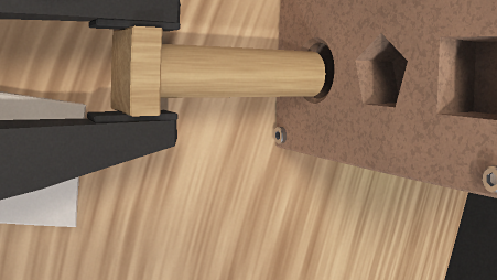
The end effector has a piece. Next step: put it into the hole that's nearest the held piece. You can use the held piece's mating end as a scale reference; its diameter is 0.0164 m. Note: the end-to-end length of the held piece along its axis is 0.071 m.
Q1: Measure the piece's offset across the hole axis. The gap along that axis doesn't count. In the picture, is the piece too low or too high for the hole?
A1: It's too low in the picture.
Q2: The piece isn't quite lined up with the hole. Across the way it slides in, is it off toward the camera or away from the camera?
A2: away
